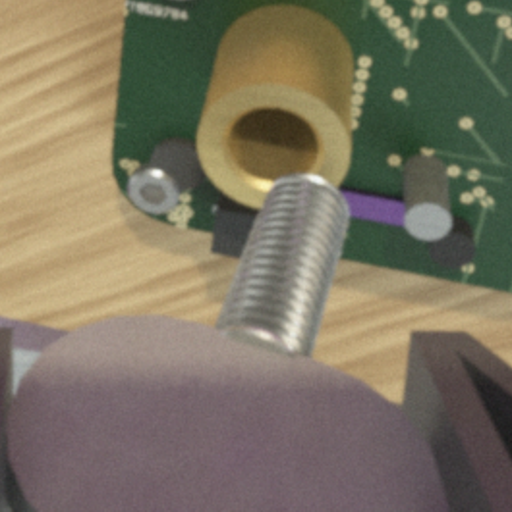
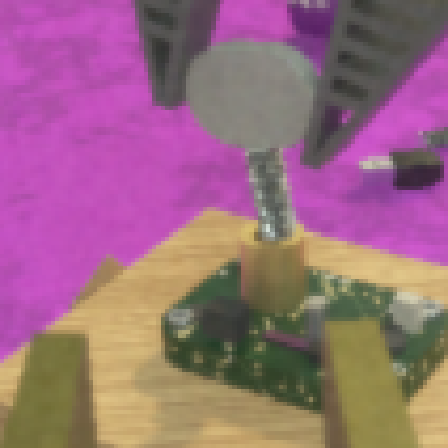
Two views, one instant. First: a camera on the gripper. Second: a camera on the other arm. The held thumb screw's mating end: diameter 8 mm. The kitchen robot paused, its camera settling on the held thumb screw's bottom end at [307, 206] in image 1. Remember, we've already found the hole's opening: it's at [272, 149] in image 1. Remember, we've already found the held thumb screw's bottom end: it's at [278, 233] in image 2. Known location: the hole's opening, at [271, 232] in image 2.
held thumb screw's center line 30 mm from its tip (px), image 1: [222, 463]
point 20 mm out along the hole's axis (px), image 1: [251, 295]
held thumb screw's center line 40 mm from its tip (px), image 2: [245, 52]
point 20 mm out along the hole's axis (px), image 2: [268, 147]
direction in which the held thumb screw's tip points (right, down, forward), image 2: [0.16, 0.88, 0.45]
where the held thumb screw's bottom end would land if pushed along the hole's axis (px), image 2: [278, 244]
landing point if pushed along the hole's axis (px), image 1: [309, 189]
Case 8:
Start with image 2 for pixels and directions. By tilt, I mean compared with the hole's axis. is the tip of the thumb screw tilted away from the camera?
no
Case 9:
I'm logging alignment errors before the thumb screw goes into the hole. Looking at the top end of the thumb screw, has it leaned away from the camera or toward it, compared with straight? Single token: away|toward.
away
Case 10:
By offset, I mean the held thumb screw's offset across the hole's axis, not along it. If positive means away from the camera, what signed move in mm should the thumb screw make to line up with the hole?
+5.4 mm
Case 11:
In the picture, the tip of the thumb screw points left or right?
right
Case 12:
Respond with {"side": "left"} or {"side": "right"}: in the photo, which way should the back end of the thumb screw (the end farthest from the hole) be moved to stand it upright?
{"side": "right"}
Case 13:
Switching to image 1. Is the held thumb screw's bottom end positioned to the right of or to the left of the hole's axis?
right
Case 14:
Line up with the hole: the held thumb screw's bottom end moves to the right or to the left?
left
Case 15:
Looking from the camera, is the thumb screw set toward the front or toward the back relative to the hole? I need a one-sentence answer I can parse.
It is set toward the back.
